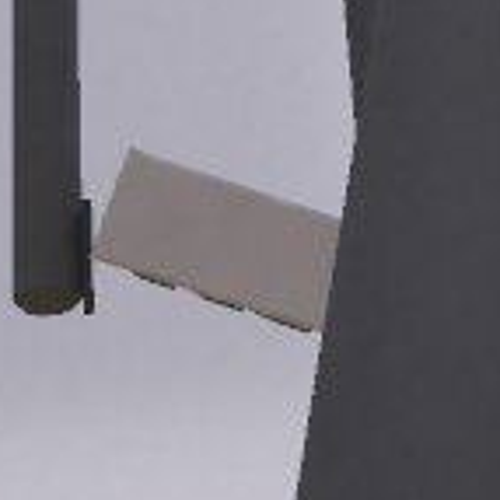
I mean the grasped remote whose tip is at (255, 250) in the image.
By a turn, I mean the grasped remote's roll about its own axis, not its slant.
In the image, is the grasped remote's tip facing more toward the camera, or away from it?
Toward
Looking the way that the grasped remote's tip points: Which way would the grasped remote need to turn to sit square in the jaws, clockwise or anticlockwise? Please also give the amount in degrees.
21° clockwise
